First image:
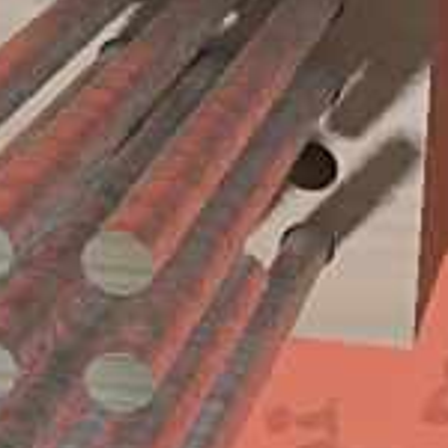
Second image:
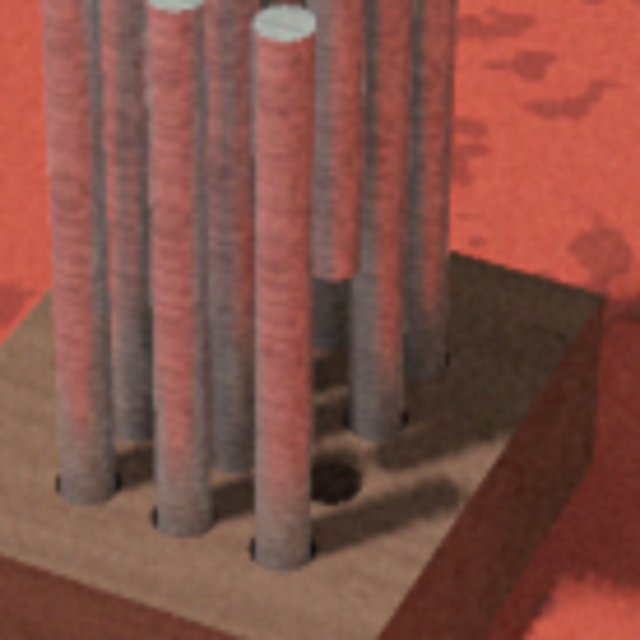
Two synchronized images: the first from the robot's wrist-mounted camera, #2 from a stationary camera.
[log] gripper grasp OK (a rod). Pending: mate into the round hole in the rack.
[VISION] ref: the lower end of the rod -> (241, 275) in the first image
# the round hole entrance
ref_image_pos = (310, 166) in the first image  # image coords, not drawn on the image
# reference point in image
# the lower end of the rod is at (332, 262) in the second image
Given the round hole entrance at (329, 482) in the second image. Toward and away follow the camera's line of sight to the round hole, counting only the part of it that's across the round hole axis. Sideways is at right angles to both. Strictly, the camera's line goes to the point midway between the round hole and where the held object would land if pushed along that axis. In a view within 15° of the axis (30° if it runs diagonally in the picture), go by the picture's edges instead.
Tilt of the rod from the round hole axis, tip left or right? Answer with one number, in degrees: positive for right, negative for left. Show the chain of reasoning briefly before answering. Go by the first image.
Tip at (241, 275)
20 mm back along its center line: (171, 394)
If it were straight, that would be at (171, 394)
The difference has a component of 0.0 px right
At about 12.3 px/mm, that's 0.0 / 12.3 = 0.0 mm
Its back end leans asin(0.0 / 20) = 0° that way
=> 0

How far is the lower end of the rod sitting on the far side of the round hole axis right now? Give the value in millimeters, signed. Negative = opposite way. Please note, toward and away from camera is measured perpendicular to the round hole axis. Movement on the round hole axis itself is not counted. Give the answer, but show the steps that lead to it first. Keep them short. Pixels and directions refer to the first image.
The first image: tip at (241, 275), round hole at (310, 166)
The second image: tip at (332, 262), round hole at (329, 482)
Let g be the gap along the axis, d the offset away from the first image's camera, and s the offset to the right in the first image
s ≈ -0.5 mm
In the first image it looks 12.0 mm out along the axis: 0.49 g + 0.87 d = 12.0
In the second image it looks 19.5 mm out along the axis: 0.75 g - 0.43 d - 0.5 s = 19.5
Solving: g = 25.4 mm, d = -0.5 mm
=> -0.5

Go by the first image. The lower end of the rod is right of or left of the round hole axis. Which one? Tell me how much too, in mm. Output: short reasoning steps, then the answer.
Tip at (241, 275), round hole at (310, 166)
Gap along the axis ≈ 25.4 mm
Pushed straight in, it lands at (307, 161)
Its miss has a component of 4.8 px left
Scale that way ≈ 9.24 px/mm
Offset = 4.8 / 9.24 = 0.5 mm
=> left, 0.5 mm

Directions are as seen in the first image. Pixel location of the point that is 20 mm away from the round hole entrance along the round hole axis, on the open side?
(259, 254)

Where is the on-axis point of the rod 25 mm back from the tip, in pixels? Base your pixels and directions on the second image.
(336, 29)

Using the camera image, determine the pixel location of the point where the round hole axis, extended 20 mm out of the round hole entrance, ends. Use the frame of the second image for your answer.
(332, 314)

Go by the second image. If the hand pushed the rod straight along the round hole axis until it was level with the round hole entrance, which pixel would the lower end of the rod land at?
(329, 477)
